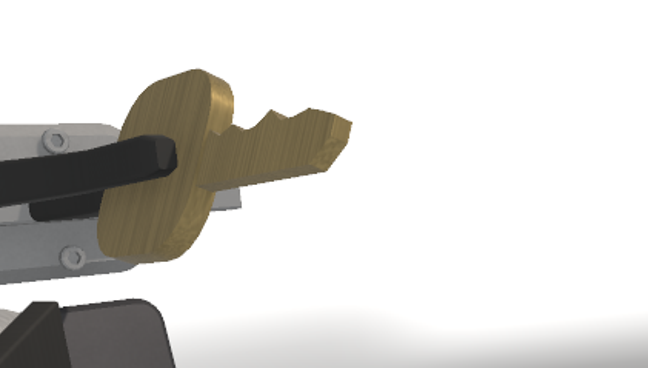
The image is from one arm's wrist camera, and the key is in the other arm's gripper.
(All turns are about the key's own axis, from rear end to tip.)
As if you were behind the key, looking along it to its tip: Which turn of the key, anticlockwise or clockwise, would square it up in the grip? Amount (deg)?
clockwise, 23 degrees
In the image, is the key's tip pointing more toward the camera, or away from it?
toward
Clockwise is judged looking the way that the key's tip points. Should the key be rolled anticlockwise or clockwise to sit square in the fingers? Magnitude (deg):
clockwise, 23 degrees
